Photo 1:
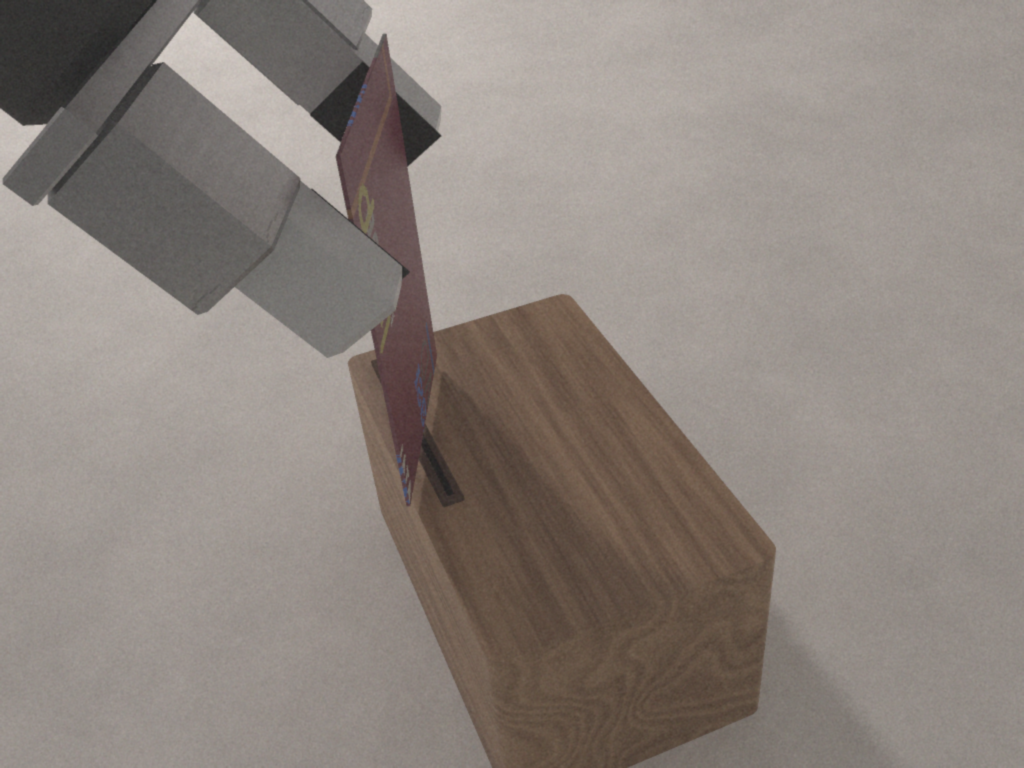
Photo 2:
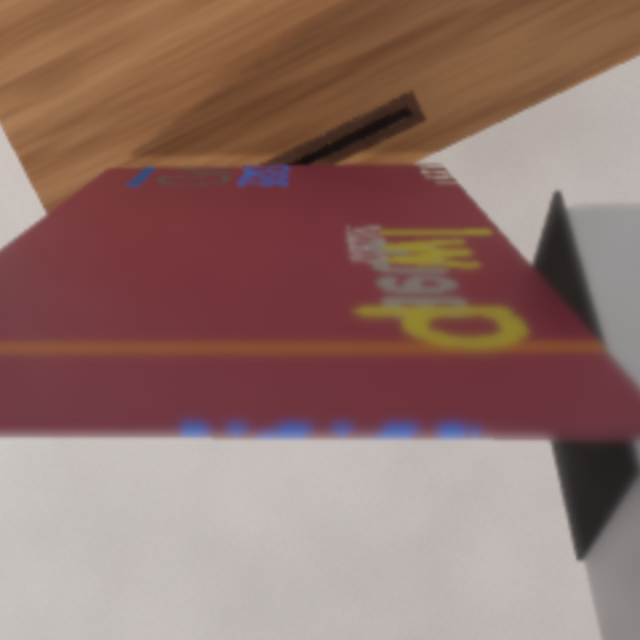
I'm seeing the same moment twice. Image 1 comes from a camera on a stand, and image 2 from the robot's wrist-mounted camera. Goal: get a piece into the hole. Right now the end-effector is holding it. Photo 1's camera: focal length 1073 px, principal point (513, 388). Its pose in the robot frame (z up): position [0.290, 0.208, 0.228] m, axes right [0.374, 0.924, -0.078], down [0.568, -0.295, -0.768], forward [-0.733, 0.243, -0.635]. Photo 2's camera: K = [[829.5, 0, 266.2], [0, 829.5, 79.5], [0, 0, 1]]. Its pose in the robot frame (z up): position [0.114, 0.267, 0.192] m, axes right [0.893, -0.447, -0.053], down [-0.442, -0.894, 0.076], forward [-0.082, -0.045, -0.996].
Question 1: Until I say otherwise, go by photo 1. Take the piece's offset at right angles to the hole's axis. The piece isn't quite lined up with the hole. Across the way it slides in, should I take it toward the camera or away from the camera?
away
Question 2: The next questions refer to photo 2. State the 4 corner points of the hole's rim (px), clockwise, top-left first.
(114, 248), (403, 108), (408, 117), (118, 257)
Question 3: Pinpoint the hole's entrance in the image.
(258, 183)
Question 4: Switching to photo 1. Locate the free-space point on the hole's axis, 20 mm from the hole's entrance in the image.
(401, 358)
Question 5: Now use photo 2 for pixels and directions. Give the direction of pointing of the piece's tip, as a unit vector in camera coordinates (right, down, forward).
[0.05, -0.08, 1.00]
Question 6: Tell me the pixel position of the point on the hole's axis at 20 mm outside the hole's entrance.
(249, 212)
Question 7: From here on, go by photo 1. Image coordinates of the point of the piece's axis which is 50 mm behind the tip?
(391, 249)
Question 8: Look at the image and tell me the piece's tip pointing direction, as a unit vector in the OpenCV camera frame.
[0.08, 0.77, 0.64]
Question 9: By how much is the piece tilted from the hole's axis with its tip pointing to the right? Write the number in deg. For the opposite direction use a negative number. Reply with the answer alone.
0
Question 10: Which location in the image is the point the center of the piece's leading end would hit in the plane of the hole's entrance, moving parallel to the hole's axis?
(423, 429)
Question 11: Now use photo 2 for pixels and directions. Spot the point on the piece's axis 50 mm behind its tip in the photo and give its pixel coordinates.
(251, 256)
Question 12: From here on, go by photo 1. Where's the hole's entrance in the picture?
(413, 422)
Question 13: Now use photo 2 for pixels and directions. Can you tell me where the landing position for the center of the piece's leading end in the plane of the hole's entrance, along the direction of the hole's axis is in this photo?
(273, 166)
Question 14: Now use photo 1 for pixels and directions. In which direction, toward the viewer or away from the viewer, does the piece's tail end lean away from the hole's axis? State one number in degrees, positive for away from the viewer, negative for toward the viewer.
0
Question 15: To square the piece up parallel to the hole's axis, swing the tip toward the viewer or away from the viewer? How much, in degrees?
0°
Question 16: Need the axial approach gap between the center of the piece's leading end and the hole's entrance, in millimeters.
1.1 mm
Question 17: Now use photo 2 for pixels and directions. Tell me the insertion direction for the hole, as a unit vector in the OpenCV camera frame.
[0.05, -0.08, 1.00]
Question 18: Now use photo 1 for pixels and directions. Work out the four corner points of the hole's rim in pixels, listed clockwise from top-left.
(379, 363), (385, 361), (453, 491), (446, 493)
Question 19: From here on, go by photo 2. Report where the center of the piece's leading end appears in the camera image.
(273, 168)
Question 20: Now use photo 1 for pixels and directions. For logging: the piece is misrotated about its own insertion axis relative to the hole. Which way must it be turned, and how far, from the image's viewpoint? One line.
counterclockwise 25 degrees
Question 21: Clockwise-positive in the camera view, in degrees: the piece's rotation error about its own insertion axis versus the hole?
25°
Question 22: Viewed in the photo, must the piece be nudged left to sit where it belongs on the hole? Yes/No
Yes
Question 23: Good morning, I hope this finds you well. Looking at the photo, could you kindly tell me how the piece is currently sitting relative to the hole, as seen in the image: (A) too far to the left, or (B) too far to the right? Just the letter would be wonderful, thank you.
B
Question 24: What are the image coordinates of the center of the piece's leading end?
(423, 425)
